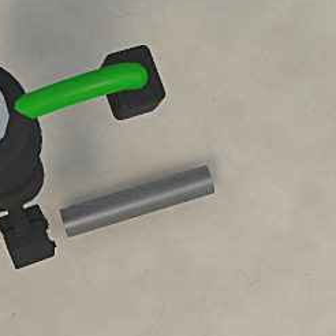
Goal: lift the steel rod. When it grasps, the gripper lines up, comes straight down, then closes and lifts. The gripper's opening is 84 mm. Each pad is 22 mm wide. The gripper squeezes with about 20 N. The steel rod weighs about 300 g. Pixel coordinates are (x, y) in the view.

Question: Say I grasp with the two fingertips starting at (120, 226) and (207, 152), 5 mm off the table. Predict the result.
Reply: A finger hits the steel rod on the way in.
